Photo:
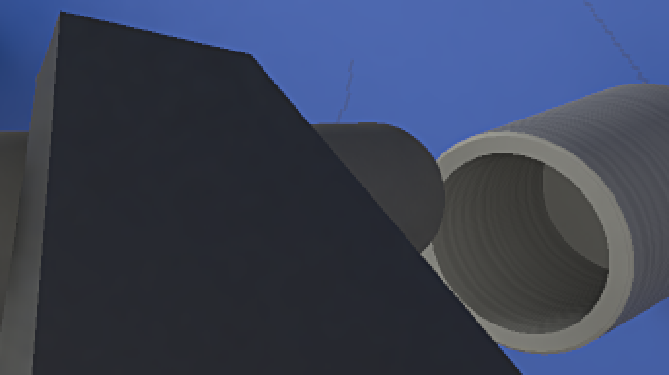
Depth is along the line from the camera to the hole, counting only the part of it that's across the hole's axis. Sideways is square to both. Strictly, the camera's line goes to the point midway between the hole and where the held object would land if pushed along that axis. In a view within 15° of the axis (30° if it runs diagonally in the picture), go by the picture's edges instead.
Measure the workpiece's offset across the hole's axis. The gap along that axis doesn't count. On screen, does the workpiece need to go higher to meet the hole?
No

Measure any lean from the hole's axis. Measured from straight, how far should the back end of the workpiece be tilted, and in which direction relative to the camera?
11°, away from the camera

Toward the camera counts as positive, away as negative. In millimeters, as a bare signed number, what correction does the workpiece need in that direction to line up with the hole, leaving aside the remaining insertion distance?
7.3

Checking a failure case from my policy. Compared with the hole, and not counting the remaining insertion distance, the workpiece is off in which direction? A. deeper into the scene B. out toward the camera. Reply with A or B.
A

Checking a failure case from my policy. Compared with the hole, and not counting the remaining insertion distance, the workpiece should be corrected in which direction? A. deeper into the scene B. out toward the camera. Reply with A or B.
B

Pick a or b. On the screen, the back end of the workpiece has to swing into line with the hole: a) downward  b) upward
a

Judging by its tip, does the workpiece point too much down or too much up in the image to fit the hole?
down
